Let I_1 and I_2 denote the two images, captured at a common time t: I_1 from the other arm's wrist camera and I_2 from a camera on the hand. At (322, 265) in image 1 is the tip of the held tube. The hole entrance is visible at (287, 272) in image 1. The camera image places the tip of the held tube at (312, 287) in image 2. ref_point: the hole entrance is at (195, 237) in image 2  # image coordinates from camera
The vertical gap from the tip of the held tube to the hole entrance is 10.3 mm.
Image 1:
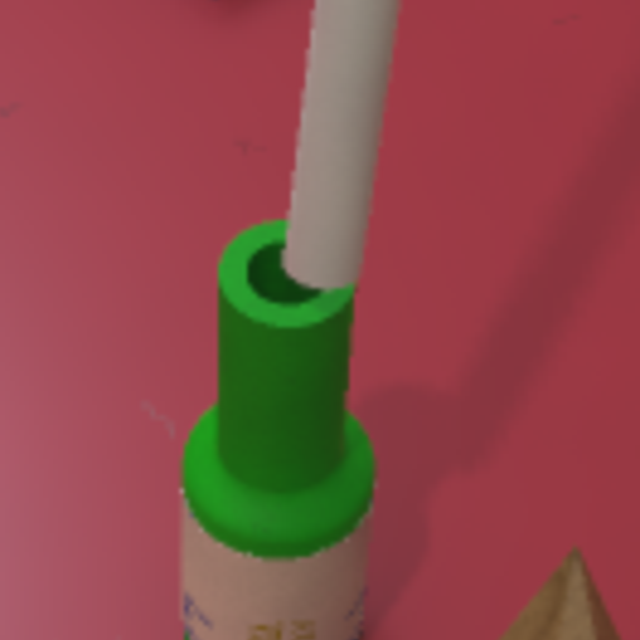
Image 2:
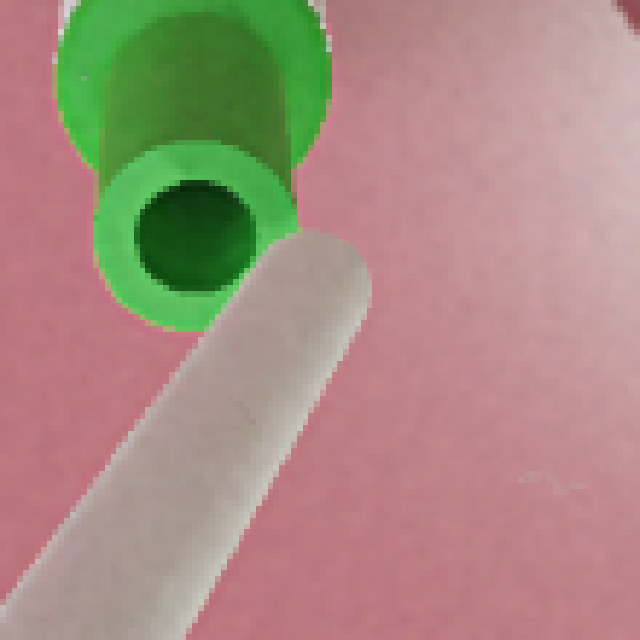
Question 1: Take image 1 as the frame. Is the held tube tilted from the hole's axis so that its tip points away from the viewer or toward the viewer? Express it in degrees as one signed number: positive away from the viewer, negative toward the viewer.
-13

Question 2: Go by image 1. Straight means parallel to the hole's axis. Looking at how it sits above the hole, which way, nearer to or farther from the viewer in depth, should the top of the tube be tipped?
Toward the viewer

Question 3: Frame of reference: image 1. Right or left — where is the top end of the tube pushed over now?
It is pushed over to the right.

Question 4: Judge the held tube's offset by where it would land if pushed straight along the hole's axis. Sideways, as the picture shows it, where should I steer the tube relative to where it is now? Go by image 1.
Further left

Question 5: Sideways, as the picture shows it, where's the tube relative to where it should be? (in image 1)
Too far right

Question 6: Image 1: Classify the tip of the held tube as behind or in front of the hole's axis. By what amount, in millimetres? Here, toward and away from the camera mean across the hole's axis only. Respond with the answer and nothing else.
7 mm in front

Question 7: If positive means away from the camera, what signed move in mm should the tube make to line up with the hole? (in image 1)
+7 mm
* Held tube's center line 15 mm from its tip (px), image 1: (338, 147)
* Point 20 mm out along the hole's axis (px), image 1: (293, 148)
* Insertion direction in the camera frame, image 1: [-0.12, 0.58, 0.81]
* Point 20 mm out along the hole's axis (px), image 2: (197, 344)
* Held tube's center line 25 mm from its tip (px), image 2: (255, 376)
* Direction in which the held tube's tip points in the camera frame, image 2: [0.26, -0.19, 0.95]
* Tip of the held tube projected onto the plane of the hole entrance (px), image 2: (307, 234)
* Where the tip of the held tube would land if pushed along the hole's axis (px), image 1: (318, 326)
